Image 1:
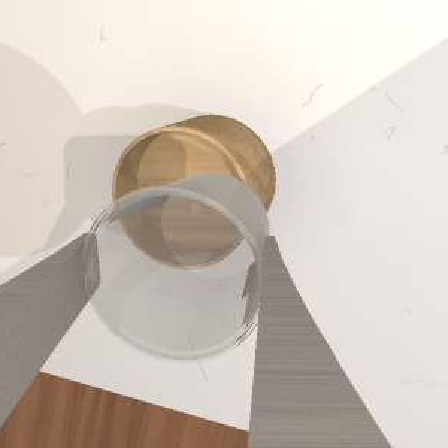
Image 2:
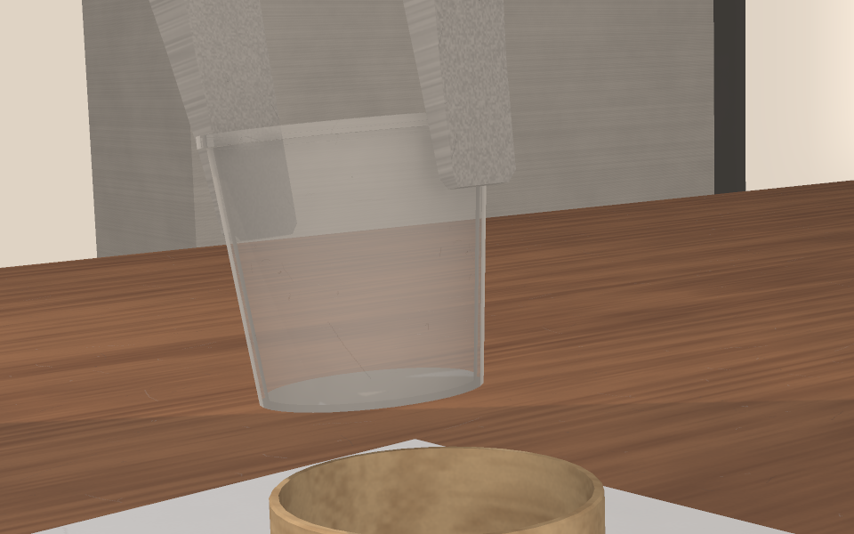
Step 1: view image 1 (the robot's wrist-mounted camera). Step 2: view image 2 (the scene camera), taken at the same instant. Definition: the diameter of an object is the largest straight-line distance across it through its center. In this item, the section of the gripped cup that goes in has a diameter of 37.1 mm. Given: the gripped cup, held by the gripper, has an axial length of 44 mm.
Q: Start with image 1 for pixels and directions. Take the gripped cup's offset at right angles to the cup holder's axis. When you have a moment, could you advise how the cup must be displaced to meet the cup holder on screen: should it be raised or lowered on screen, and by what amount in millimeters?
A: Raised, 5 mm
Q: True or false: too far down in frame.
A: True
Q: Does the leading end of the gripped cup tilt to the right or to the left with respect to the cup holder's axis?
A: left
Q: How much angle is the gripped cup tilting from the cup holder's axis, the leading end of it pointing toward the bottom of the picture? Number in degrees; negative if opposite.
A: -1
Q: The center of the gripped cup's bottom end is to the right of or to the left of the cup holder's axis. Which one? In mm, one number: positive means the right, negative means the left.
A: 17
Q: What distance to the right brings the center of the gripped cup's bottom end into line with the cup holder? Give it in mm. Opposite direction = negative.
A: -17
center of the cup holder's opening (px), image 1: (179, 201)
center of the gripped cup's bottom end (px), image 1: (213, 227)
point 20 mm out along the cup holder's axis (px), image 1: (155, 216)
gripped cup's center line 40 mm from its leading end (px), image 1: (177, 274)
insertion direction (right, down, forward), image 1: [0.21, -0.31, 0.93]
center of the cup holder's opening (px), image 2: (436, 488)
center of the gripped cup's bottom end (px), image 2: (371, 391)
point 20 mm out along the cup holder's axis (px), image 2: (432, 362)
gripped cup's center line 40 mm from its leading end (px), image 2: (348, 148)
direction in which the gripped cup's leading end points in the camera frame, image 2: [0.09, 0.99, 0.07]
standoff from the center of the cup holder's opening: 13 mm
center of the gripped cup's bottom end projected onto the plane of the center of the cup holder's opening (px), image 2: (374, 465)
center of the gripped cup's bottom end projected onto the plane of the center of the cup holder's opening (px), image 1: (225, 217)
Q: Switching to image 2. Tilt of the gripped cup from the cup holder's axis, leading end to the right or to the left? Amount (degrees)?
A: right, 3°
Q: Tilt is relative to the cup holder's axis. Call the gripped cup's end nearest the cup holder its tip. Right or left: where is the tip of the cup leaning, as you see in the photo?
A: right
